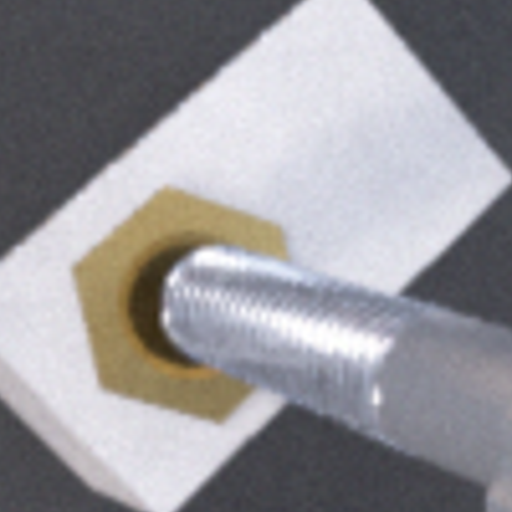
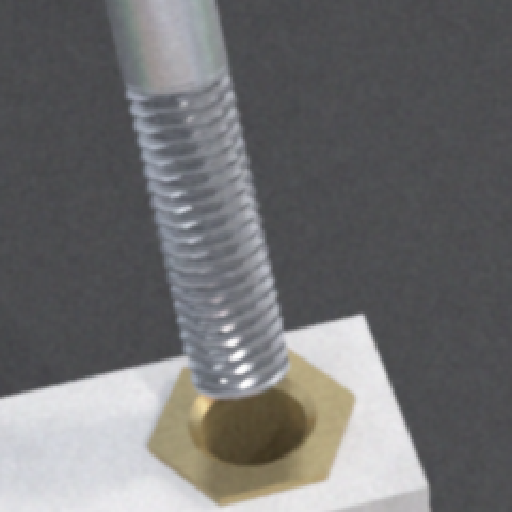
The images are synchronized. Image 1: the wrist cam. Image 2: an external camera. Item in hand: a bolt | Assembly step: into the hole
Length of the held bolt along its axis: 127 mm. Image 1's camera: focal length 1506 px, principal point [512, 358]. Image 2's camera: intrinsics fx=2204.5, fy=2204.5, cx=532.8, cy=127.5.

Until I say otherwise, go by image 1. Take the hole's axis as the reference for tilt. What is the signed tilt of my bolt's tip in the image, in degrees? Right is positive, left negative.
-13.9°
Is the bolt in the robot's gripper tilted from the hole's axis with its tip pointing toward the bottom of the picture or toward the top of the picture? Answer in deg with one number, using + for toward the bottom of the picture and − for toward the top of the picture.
-11.6
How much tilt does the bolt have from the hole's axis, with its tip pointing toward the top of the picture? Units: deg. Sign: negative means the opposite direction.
11.6
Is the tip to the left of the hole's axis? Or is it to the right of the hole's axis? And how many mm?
1.2 mm right
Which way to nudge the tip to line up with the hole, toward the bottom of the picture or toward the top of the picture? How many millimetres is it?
0.1 mm up
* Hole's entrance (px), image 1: [193, 305]
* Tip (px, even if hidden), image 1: [215, 302]
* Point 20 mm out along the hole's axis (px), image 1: [219, 300]
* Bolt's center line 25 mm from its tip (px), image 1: [289, 329]
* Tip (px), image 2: [242, 375]
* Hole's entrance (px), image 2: [252, 418]
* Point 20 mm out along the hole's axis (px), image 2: [243, 348]
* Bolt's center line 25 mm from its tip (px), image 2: [217, 262]
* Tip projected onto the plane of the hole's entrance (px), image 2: [247, 416]
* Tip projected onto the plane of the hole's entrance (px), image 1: [200, 305]
